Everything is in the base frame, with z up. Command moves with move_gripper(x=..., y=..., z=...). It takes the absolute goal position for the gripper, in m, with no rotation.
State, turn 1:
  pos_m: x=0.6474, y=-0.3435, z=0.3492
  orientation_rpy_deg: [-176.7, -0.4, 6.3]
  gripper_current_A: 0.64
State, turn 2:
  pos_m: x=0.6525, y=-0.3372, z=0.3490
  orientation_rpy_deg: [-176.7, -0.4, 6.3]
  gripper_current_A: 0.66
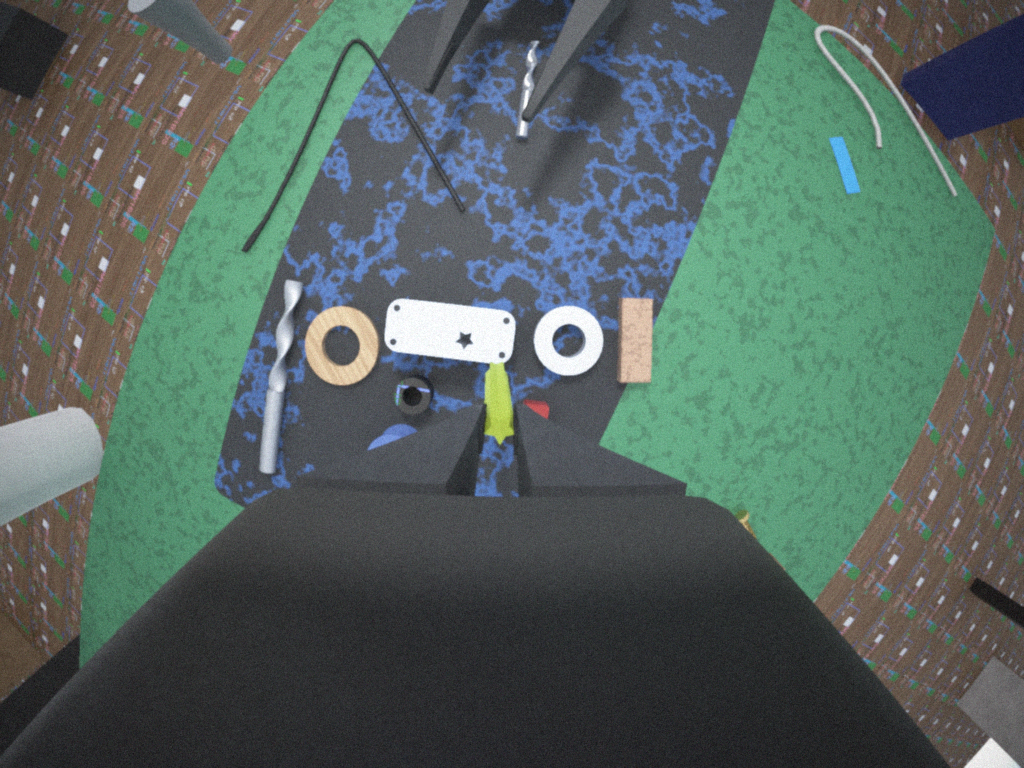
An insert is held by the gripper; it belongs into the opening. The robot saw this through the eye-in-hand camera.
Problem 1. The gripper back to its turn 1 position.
move_gripper(x=0.6474, y=-0.3435, z=0.3492)
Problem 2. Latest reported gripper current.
0.66 A
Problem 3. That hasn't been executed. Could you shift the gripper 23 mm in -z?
move_gripper(x=0.6525, y=-0.3372, z=0.3260)
